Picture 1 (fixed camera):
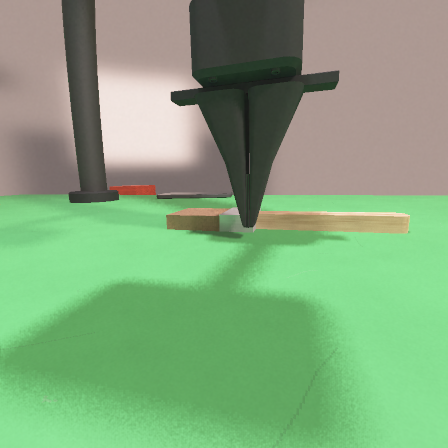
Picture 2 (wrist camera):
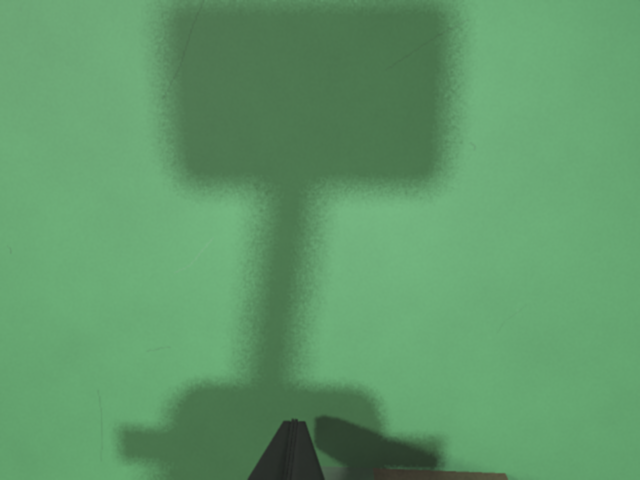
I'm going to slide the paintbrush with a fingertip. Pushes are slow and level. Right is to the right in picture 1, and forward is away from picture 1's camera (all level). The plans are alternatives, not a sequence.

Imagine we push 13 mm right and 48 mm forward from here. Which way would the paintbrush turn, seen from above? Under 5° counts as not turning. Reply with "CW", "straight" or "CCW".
straight

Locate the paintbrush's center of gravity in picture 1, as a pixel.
(257, 219)

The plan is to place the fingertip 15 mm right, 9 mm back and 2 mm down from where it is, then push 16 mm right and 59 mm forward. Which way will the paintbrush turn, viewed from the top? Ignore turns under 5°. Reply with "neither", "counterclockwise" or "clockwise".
counterclockwise

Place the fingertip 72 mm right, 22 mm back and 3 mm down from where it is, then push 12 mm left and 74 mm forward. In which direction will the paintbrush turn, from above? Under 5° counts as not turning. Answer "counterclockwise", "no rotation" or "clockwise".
counterclockwise

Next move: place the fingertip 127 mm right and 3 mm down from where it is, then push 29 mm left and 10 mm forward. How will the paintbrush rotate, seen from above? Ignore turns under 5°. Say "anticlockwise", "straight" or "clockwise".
straight

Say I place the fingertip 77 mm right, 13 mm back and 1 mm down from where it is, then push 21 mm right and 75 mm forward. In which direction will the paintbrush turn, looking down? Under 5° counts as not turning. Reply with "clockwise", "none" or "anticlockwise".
anticlockwise

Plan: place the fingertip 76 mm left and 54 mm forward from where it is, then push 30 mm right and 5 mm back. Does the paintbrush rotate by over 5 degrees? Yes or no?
No

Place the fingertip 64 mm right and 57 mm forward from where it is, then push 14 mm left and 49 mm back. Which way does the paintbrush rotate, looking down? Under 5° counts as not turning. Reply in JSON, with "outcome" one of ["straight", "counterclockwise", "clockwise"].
{"outcome": "clockwise"}
